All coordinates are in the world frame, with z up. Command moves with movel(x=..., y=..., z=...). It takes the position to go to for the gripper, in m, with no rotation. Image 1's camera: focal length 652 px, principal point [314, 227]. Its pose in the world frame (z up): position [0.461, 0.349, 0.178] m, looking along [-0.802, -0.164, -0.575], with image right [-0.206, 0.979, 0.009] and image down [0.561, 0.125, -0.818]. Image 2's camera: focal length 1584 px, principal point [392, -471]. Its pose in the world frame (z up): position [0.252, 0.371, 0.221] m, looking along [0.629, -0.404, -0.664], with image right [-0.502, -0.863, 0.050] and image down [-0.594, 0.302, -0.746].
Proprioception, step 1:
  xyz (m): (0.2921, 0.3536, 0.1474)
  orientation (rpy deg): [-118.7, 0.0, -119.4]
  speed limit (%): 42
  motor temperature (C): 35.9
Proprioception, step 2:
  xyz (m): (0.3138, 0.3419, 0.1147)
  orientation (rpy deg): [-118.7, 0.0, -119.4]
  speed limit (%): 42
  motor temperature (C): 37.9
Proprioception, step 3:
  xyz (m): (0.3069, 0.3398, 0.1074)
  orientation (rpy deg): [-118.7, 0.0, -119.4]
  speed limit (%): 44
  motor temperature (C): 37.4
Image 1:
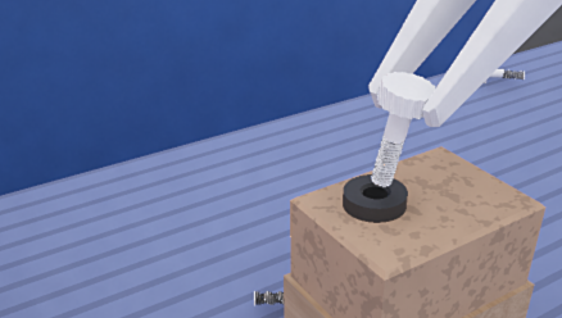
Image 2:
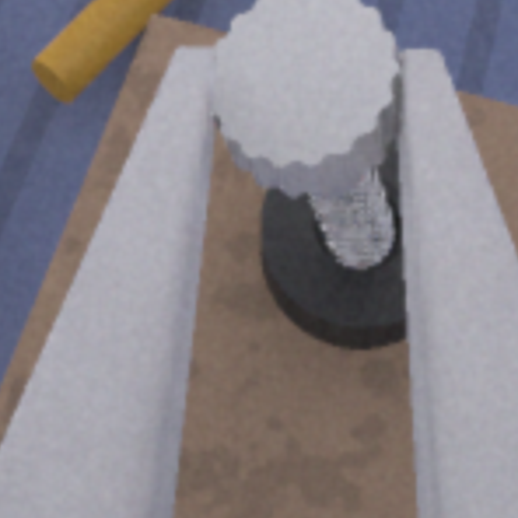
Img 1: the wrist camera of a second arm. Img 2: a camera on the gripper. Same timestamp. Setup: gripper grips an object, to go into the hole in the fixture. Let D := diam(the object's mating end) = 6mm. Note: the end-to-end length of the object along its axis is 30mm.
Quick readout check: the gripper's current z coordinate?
0.1074
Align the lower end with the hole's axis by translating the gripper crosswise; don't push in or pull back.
movel(x=0.3088, y=0.3386, z=0.1074)
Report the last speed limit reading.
44%
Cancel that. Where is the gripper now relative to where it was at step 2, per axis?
(-0.0069, -0.0021, -0.0073)
